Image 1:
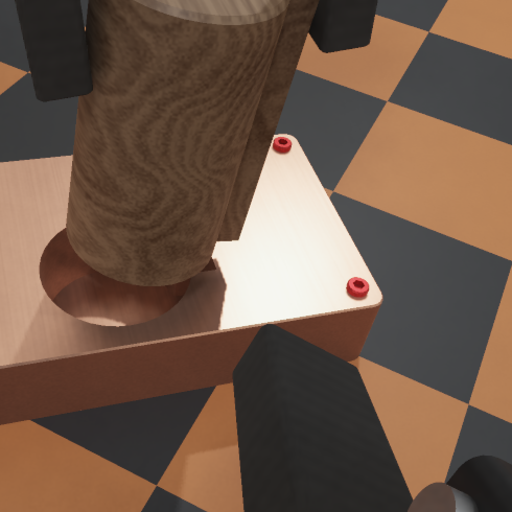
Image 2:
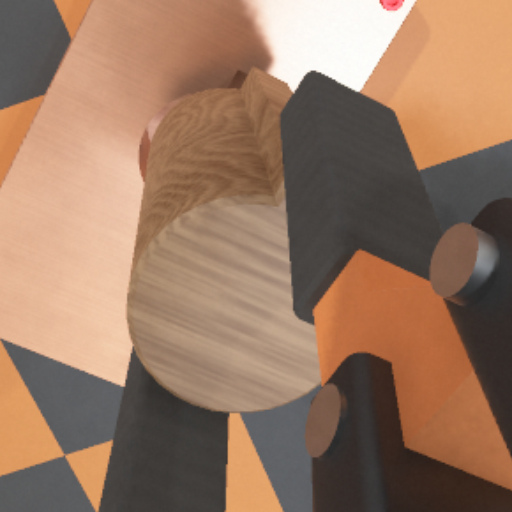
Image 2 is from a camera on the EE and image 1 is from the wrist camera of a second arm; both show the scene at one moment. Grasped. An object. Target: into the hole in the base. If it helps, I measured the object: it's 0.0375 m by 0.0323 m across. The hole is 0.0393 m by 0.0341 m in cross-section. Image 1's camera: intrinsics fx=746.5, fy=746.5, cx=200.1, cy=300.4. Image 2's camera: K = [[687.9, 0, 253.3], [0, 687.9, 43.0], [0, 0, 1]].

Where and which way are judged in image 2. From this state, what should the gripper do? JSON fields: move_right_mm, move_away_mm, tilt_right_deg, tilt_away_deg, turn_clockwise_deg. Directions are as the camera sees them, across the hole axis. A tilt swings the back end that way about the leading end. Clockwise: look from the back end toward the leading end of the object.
{"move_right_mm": -2.5, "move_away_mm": 4.7, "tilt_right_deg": -3, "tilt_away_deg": 6, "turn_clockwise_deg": 0}
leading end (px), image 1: (140, 234)
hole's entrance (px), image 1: (116, 266)
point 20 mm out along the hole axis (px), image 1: (116, 200)
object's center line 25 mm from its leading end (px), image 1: (159, 140)
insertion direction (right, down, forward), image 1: [-0.09, 0.64, 0.76]
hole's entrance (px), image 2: (212, 159)
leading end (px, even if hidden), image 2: (223, 158)
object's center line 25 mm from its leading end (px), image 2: (230, 205)
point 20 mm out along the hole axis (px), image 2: (210, 203)
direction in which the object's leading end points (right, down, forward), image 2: [-0.10, -0.18, 0.98]
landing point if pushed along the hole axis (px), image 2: (223, 140)
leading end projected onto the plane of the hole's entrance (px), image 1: (139, 263)
